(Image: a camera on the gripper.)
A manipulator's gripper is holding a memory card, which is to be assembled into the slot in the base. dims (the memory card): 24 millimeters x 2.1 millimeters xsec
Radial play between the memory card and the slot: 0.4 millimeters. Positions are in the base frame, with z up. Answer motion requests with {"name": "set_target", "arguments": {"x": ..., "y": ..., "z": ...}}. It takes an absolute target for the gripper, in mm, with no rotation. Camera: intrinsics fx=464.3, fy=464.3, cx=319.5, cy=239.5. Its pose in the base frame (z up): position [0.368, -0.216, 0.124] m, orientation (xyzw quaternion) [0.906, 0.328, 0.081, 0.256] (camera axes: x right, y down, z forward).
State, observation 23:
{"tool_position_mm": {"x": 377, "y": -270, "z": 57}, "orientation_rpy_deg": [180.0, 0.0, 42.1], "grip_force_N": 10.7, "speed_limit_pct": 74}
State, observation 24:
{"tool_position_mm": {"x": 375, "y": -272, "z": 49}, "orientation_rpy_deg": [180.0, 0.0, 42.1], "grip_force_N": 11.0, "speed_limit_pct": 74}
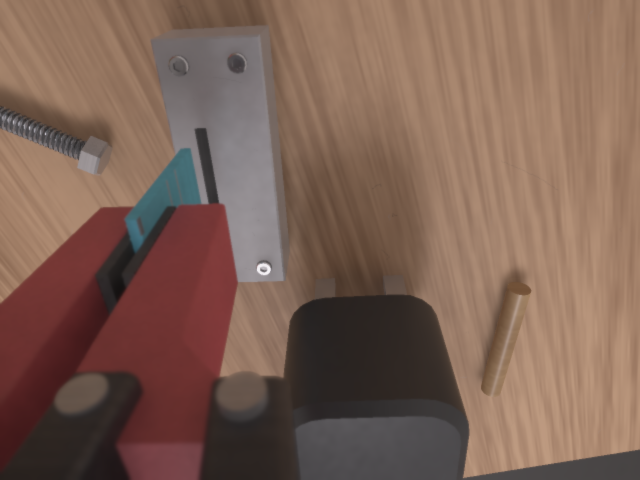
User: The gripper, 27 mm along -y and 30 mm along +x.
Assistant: {"name": "set_target", "arguments": {"x": 405, "y": -299, "z": 49}}

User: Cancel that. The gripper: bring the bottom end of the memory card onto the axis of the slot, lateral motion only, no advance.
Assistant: {"name": "set_target", "arguments": {"x": 375, "y": -272, "z": 49}}
